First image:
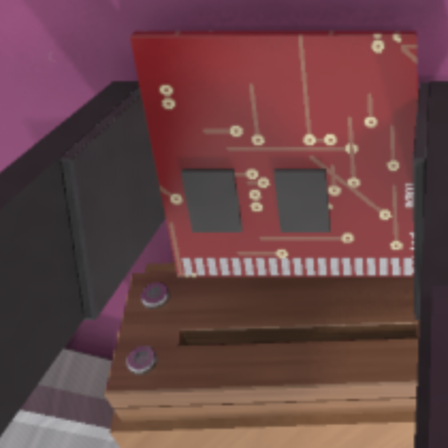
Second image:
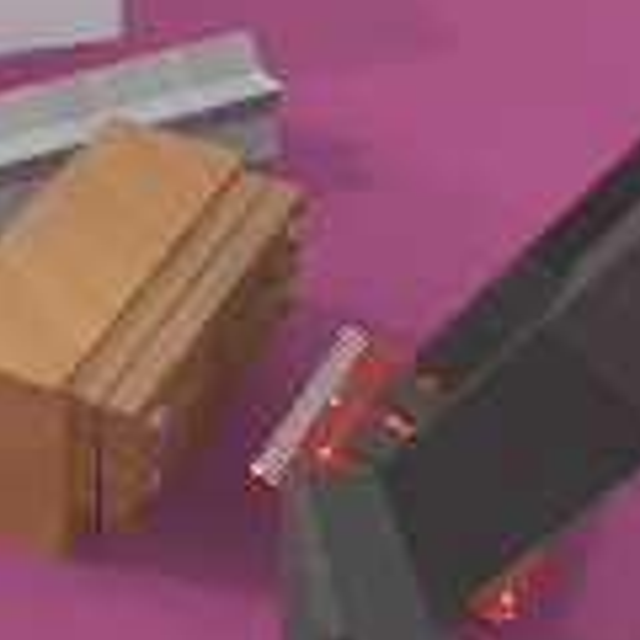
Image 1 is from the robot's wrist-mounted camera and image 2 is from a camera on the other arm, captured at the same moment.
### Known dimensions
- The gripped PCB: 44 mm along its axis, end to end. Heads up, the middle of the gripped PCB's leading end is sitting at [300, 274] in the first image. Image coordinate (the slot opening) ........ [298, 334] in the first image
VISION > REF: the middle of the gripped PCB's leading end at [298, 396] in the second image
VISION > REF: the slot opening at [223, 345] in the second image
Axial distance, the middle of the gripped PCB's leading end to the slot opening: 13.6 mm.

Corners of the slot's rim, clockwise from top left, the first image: [181, 330], [417, 322], [417, 337], [178, 345]
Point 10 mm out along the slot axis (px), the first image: [291, 305]
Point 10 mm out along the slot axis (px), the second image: [282, 364]
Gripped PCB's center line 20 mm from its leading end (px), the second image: [410, 465]
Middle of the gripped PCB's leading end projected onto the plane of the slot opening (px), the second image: [217, 369]
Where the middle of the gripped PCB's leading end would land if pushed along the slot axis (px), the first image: [309, 314]

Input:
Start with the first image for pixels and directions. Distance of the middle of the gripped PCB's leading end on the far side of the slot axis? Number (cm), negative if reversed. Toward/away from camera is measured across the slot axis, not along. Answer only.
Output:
0.31

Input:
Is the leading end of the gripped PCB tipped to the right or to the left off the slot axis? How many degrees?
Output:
6° left

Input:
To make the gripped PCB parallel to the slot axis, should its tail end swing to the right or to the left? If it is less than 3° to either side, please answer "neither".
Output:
Left

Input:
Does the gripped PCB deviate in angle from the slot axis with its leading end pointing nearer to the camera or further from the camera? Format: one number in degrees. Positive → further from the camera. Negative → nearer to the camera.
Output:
-17

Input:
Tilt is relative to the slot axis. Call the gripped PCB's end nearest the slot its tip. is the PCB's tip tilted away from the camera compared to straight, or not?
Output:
no

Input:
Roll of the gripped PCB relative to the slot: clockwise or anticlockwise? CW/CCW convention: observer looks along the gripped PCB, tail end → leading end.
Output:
Clockwise
